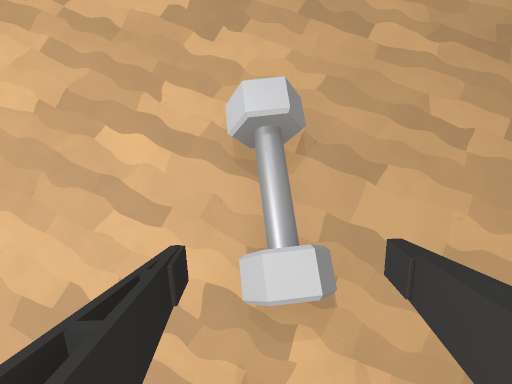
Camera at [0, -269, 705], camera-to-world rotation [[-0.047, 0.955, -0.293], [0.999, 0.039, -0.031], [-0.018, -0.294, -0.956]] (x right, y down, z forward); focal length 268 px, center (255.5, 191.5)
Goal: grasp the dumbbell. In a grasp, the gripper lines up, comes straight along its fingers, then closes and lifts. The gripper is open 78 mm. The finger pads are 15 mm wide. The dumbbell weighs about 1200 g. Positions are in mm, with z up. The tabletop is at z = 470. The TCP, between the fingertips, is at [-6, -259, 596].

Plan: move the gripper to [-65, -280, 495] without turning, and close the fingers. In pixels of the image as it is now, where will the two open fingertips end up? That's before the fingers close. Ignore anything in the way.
[203, 192] and [298, 189]

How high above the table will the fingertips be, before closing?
25 mm

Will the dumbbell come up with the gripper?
Yes

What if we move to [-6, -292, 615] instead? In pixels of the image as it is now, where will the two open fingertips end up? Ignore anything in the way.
[74, 255] and [310, 248]

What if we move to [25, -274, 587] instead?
[148, 341] and [346, 336]
